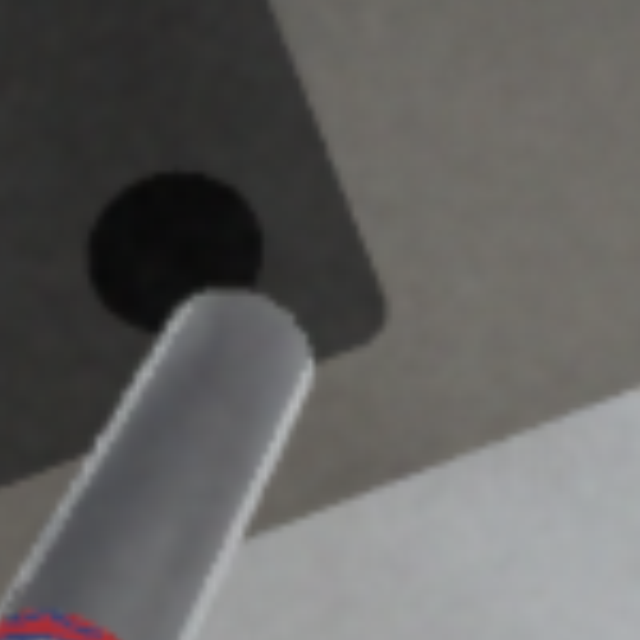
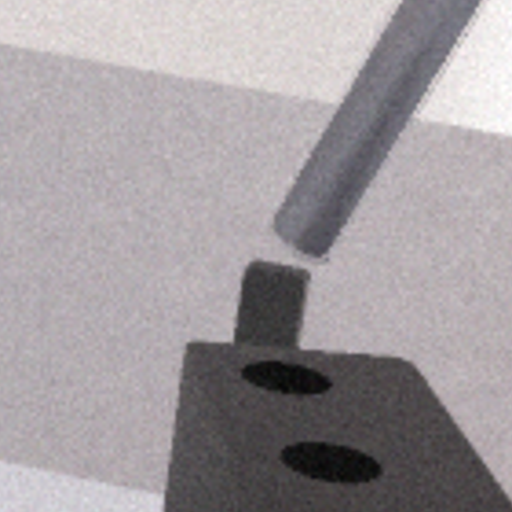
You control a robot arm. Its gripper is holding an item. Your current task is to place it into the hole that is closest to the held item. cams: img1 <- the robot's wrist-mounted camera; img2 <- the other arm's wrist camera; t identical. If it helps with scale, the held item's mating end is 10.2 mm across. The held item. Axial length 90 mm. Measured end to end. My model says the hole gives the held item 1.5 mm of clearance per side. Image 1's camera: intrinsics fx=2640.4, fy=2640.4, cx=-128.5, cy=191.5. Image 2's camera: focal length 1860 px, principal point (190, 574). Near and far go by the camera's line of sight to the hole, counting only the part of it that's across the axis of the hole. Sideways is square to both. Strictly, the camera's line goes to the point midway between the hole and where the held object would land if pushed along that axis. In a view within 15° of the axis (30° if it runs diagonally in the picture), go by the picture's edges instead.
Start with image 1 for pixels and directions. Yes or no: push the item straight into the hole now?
No. Swing the item's back end 20° right and 8° away from the camera, pivoting on its tip. Move the item 1.8 mm left. Then push it straight in.

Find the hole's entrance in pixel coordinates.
(174, 253)

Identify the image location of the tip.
(239, 354)

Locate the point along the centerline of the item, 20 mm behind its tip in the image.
(168, 488)

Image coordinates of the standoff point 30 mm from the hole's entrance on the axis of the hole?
(242, 443)

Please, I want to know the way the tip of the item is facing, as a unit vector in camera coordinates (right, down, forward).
[0.34, -0.35, 0.87]

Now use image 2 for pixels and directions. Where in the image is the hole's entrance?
(286, 377)

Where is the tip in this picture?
(295, 245)

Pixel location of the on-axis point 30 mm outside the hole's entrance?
(320, 166)

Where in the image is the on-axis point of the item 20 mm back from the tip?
(371, 117)

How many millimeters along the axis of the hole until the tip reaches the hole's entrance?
19.1 mm

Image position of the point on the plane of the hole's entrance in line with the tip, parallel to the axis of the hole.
(274, 377)

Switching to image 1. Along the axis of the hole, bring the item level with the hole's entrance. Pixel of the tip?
(197, 241)

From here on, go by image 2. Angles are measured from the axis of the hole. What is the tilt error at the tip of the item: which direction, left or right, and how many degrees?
Left, 21°

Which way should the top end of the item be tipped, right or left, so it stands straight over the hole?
It should be tipped left.

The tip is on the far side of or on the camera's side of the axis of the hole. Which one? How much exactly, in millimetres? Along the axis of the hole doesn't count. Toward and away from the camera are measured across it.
0.7 mm to the camera's side

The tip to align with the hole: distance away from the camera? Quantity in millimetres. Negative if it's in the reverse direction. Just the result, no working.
0.7
